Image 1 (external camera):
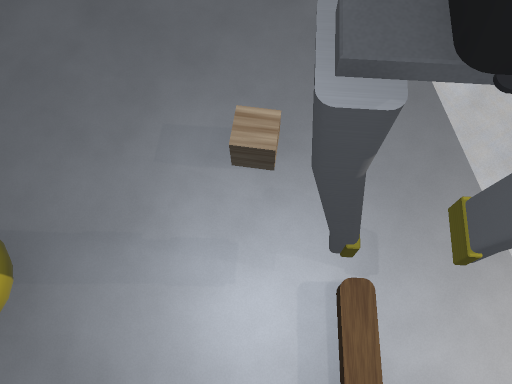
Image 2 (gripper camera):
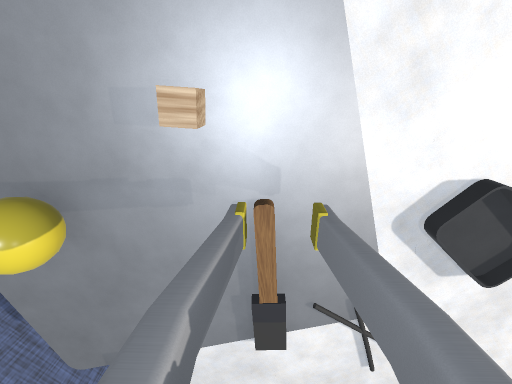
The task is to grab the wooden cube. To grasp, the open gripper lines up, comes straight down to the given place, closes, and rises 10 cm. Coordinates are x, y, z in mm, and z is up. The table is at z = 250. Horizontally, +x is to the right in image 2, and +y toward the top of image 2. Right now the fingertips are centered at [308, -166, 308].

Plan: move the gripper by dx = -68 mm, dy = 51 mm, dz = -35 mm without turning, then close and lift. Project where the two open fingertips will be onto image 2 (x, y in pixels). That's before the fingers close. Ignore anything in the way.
[152, 130] and [210, 130]

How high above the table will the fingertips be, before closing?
22 mm

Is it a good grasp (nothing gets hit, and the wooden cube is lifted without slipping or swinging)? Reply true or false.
true

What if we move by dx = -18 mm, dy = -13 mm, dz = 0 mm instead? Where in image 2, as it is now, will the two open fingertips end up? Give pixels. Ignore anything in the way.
[220, 236] and [282, 237]

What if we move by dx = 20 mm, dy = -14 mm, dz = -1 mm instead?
[277, 237] and [340, 238]
